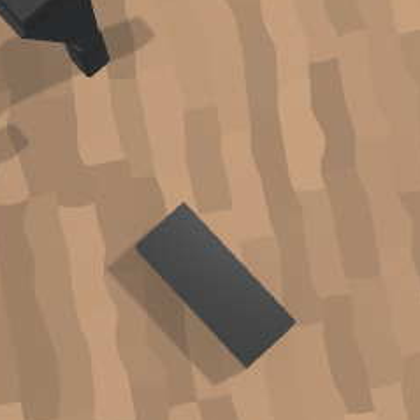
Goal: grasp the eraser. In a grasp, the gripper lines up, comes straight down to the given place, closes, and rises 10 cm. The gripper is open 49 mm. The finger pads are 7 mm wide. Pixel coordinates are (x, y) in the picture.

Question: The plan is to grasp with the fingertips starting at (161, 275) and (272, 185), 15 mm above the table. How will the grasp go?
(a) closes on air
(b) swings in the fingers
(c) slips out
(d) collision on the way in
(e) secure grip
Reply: a
